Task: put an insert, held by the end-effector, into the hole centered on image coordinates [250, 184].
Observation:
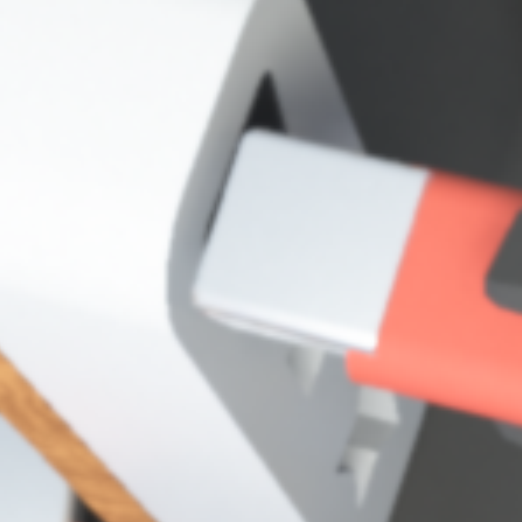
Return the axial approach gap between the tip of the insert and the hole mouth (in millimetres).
6 mm
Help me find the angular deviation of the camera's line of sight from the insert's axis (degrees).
68 degrees
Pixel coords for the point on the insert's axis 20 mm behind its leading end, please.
(433, 285)
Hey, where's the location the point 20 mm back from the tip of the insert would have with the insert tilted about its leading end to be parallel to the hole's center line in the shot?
(434, 289)
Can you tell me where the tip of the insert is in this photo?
(236, 236)
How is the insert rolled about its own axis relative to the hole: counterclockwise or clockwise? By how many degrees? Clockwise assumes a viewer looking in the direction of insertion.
Counterclockwise, 4 degrees
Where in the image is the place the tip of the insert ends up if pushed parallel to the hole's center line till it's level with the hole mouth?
(181, 222)
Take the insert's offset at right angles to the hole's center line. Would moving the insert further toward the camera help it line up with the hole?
No
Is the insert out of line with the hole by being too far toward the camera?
Yes
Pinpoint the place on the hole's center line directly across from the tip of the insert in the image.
(301, 197)
